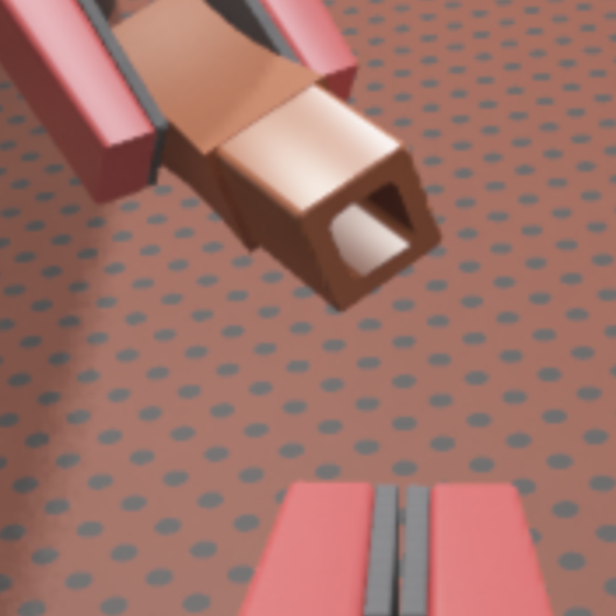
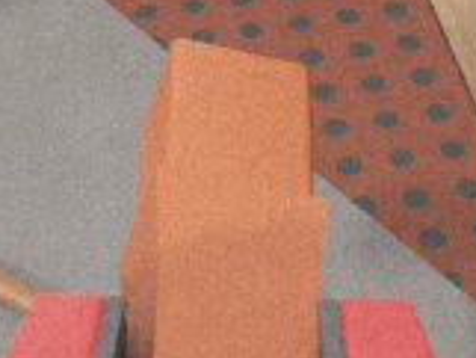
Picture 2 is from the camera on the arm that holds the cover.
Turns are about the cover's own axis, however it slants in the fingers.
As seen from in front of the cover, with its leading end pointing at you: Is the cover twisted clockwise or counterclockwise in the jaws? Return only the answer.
counterclockwise
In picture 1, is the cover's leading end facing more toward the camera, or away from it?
toward
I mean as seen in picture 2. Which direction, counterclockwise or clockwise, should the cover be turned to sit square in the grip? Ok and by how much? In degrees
counterclockwise, 16.7°
